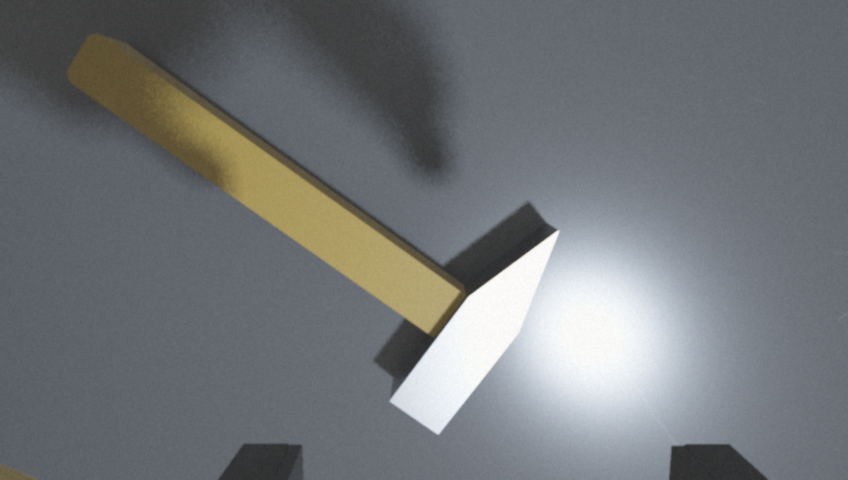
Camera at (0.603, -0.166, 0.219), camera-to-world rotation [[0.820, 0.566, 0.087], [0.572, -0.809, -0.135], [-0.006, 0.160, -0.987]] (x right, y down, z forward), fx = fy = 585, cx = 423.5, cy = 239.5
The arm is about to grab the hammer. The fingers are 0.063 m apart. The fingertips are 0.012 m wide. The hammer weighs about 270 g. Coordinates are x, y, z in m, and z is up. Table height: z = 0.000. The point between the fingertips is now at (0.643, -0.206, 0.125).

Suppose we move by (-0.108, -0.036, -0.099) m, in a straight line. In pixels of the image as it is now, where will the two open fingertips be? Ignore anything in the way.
(36, 219) and (225, 219)

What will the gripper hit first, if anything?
Nothing

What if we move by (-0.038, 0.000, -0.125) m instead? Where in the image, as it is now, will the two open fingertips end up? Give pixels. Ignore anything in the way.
(289, 238) and (455, 238)

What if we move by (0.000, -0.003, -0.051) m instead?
(337, 375) and (580, 375)

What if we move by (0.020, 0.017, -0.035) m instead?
(447, 379) and (720, 379)

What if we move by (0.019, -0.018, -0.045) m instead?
(363, 469) and (610, 469)

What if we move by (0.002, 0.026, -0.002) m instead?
(401, 359) and (770, 359)

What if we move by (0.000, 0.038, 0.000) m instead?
(428, 301) and (812, 301)
